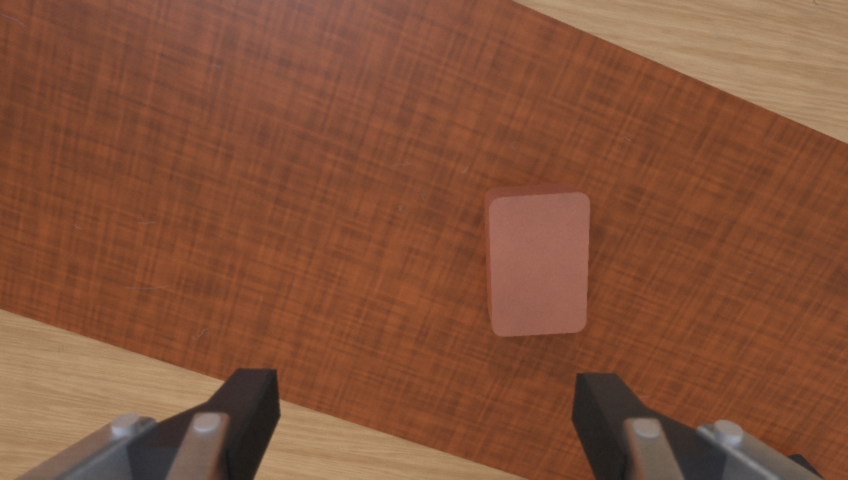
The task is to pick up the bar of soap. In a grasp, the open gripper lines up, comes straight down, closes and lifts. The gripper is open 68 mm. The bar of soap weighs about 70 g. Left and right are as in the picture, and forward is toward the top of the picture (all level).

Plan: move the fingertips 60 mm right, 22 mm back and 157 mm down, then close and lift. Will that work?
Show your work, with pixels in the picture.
Open fingertips: (475, 254) and (603, 255)
Their height above the table: 14 mm
Way in: clear.
The fingers overlap it by 9 mm from their tips.
Width at the pads: 50 mm
Once gripped, the pads press on it head-on.
Weight: about 70 g
Center of mass: (534, 260), 4 mm horizontally from the middle of where it's gripped
The pads can hold that.
Answer: Yes.

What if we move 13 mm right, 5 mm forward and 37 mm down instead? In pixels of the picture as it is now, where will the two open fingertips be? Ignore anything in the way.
(355, 303) and (585, 305)

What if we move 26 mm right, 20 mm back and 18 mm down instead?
(398, 415) and (645, 418)

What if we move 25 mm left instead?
(169, 392) and (463, 395)

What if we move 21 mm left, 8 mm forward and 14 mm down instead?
(209, 331) and (479, 334)

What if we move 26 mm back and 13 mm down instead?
(300, 447) and (552, 450)

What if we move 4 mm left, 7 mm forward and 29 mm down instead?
(290, 310) and (533, 313)

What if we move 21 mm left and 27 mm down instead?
(230, 335) and (472, 338)
